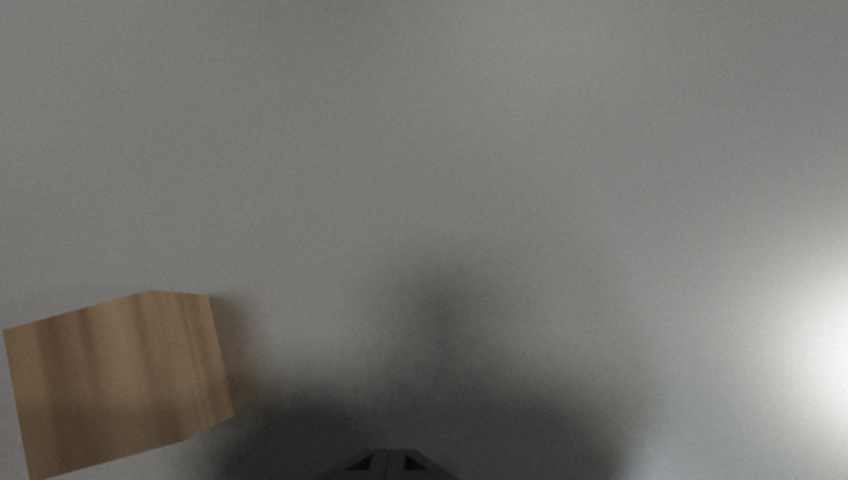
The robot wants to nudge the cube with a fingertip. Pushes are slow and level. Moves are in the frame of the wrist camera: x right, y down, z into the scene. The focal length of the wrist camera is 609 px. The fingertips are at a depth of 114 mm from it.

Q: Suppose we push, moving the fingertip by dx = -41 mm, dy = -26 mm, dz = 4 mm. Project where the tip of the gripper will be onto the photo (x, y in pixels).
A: (179, 315)

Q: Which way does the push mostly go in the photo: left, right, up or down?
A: left

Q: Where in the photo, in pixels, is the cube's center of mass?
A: (129, 377)

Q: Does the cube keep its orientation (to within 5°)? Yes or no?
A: No

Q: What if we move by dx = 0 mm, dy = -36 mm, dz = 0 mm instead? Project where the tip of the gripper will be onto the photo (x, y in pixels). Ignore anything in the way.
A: (390, 268)

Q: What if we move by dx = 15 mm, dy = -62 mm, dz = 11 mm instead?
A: (467, 138)
